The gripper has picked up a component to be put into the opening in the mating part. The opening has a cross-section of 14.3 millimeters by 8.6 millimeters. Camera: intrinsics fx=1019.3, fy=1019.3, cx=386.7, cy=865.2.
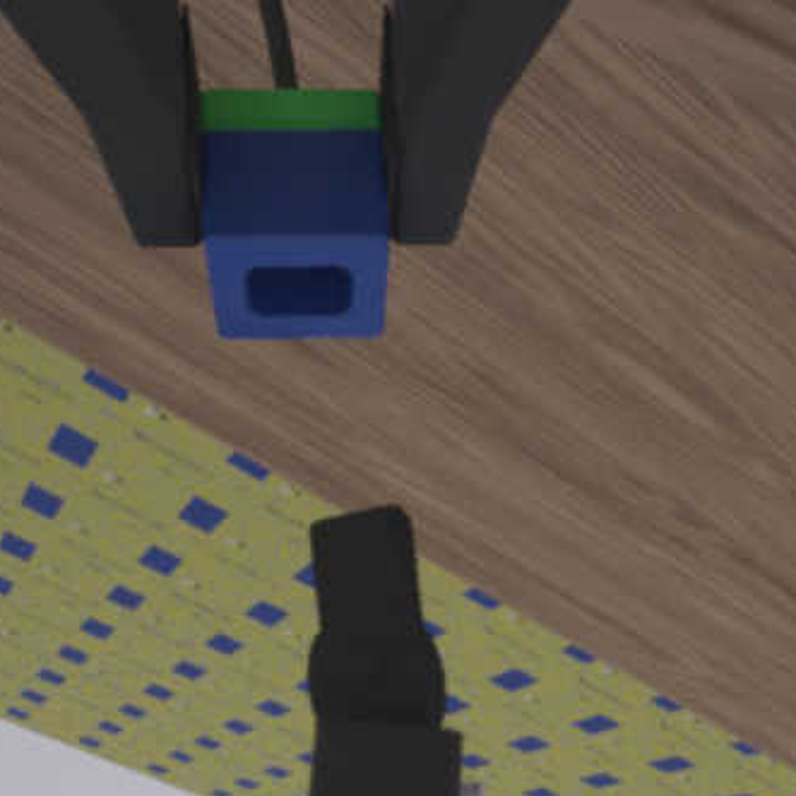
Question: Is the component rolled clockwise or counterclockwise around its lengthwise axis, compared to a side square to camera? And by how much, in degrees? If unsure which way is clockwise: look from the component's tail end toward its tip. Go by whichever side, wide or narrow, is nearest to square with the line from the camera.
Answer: 15° counterclockwise
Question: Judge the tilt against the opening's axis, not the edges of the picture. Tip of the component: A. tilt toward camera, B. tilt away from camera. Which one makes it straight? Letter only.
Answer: B
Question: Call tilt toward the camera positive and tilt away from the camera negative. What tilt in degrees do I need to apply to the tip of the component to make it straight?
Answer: -11°
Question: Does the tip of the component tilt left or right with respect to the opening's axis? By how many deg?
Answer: 3° left
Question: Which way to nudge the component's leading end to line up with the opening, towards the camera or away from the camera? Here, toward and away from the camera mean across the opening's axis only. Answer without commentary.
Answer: towards
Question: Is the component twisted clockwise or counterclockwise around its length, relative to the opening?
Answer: counterclockwise
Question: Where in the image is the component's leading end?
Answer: (360, 521)
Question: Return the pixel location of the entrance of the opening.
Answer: (299, 292)
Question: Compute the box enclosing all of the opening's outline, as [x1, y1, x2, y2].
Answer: [242, 265, 353, 317]
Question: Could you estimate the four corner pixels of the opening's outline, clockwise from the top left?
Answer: (242, 267), (353, 265), (352, 315), (247, 317)
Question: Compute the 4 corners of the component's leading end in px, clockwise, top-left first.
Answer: (306, 522), (397, 501), (412, 520), (325, 539)
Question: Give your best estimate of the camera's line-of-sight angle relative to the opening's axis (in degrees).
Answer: 48
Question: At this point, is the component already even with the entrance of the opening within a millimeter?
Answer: no
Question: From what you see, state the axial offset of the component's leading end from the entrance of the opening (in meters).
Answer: 0.026
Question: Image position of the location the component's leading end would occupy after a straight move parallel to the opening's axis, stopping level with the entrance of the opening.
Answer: (350, 361)
